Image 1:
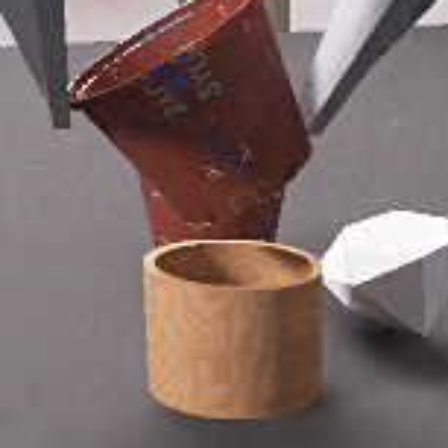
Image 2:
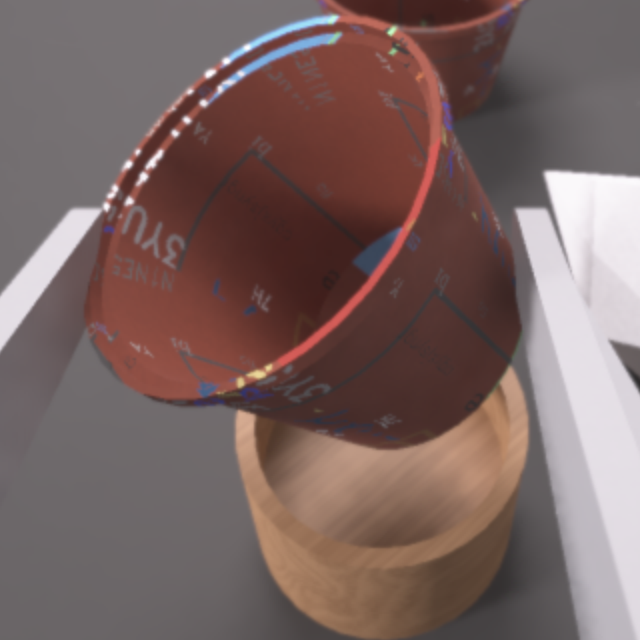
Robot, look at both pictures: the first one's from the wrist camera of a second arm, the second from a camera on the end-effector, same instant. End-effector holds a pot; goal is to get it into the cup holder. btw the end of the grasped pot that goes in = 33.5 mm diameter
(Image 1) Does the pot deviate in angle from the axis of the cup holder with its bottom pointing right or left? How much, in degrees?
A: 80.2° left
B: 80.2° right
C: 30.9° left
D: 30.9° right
D
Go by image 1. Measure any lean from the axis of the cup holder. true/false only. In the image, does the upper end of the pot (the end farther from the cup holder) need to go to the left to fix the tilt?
false
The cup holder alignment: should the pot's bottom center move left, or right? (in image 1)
Left
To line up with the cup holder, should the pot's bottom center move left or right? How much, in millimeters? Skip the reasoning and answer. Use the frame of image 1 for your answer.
Left, 3.4 mm
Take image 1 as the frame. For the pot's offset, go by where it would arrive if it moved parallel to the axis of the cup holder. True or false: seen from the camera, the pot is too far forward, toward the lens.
False
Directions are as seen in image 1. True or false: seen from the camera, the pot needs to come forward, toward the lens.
True
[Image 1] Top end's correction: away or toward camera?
away
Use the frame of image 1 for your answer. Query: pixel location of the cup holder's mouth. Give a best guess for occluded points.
x=234, y=263
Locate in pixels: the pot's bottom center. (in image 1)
x=248, y=183
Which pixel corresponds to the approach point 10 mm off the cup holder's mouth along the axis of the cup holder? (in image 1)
x=234, y=219
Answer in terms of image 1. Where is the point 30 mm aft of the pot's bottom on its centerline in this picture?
x=174, y=60
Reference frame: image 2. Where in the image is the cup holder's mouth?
x=382, y=419
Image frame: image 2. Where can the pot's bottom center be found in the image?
x=412, y=326
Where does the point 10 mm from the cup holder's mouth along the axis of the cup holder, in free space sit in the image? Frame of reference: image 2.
x=381, y=385
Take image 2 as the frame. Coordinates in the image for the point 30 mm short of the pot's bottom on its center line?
x=276, y=211
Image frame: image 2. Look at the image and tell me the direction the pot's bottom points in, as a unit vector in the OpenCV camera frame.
[0.52, 0.55, 0.65]
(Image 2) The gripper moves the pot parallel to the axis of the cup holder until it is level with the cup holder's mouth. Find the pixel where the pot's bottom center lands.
x=411, y=387
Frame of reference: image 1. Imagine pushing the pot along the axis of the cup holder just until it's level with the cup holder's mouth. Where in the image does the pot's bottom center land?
x=249, y=257
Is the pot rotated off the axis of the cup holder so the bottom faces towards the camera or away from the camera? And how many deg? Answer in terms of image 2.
Away, 1.0°
